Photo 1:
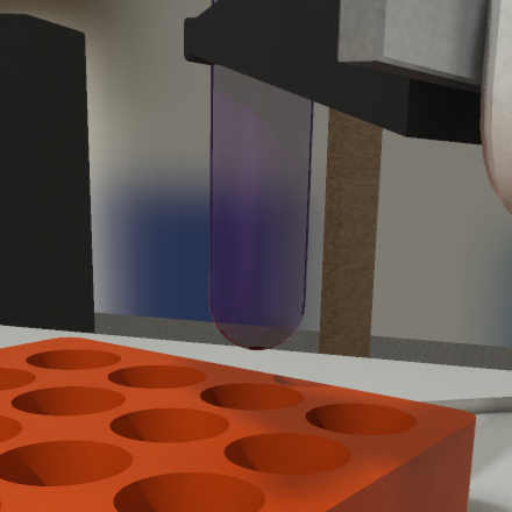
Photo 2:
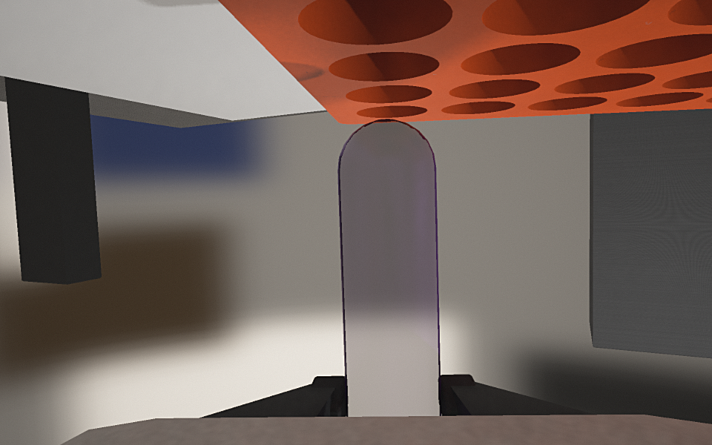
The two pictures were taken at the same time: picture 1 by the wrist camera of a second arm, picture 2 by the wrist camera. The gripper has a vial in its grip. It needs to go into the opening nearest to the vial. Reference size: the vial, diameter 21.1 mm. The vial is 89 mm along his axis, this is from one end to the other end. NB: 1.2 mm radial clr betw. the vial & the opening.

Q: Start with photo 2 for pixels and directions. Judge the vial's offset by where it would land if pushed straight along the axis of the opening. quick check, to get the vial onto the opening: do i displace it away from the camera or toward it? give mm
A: away from the camera, 1 mm
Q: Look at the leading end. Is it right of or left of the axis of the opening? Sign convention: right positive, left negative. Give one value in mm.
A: 0
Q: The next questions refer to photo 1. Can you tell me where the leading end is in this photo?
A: [256, 348]
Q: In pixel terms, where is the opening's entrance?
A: [252, 395]
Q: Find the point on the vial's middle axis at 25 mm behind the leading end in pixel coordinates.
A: [259, 234]
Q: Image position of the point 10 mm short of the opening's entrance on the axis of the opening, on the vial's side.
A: [253, 352]
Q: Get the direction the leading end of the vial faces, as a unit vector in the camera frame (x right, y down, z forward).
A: [-0.05, 0.96, 0.29]
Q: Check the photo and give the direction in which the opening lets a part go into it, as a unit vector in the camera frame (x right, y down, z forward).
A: [-0.05, 0.96, 0.28]
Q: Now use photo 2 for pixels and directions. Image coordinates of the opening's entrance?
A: [383, 68]
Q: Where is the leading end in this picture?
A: [385, 120]
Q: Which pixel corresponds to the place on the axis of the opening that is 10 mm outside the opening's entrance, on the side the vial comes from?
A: [385, 115]
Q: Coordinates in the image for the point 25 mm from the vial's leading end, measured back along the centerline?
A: [388, 237]
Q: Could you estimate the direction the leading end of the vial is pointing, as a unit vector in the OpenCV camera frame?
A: [-0.03, -1.00, -0.07]
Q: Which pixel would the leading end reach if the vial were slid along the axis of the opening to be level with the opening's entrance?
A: [383, 67]
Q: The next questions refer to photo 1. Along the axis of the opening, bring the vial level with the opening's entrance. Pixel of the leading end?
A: [255, 396]
